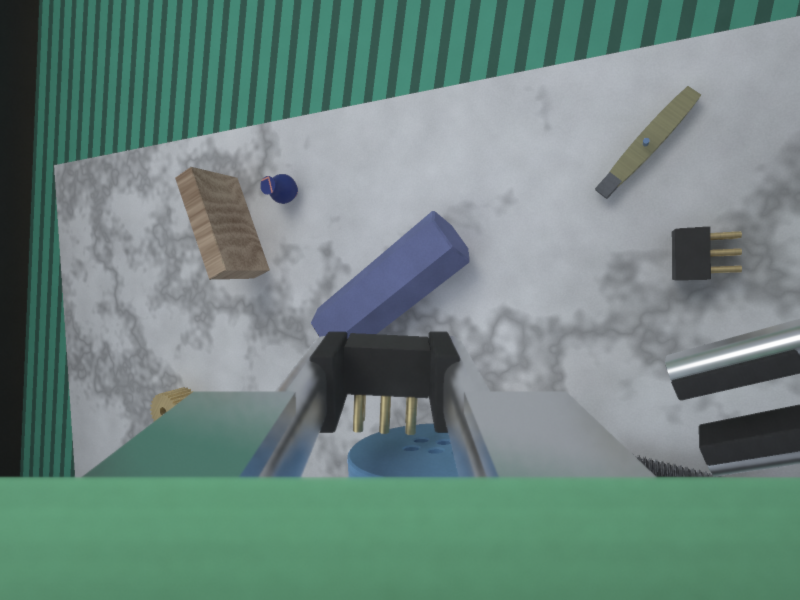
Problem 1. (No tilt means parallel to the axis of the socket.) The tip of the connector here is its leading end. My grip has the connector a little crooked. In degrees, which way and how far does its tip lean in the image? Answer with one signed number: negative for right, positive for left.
6°
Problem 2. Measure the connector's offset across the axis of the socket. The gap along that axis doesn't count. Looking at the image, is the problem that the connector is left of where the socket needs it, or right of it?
It's left of it.
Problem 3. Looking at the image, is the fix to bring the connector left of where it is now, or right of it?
The fix is to bring it right.
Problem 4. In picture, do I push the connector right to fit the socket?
Yes
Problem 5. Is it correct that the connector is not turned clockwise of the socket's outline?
Yes
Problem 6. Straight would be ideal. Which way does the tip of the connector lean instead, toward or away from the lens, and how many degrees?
Away from the lens, 7°
